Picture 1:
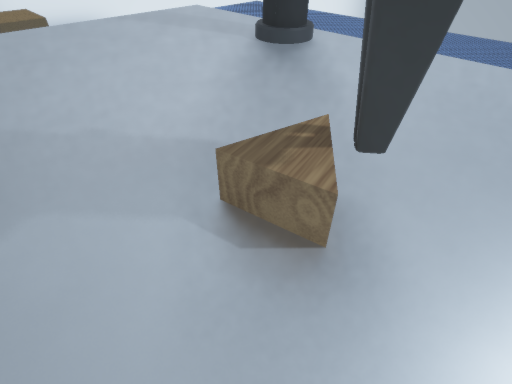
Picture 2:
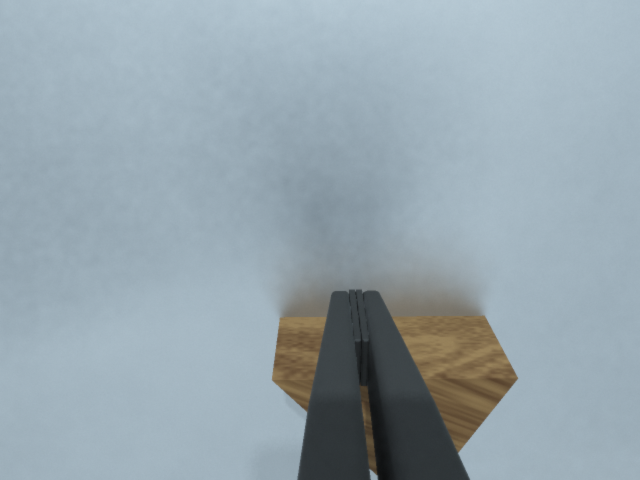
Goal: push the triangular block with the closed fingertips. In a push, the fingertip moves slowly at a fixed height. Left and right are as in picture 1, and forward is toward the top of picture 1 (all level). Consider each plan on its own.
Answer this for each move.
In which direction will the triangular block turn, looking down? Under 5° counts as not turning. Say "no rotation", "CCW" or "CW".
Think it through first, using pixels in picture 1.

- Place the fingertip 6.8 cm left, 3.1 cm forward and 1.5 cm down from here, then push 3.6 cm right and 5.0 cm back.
Center of mass: [291, 174]
Path: [249, 141] to [313, 189]
Looking along the push, its line passes 0.5 cm left of the center of mass.
Pushing on the left turns it clockwise.
Answer: CW

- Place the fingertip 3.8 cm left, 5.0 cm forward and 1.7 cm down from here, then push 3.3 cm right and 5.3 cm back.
Center of mass: [291, 174]
Path: [290, 130] to [353, 175]
Looking along the push, its line passes 3.6 cm left of the center of mass.
Pushing on the left turns it clockwise.
Answer: CW
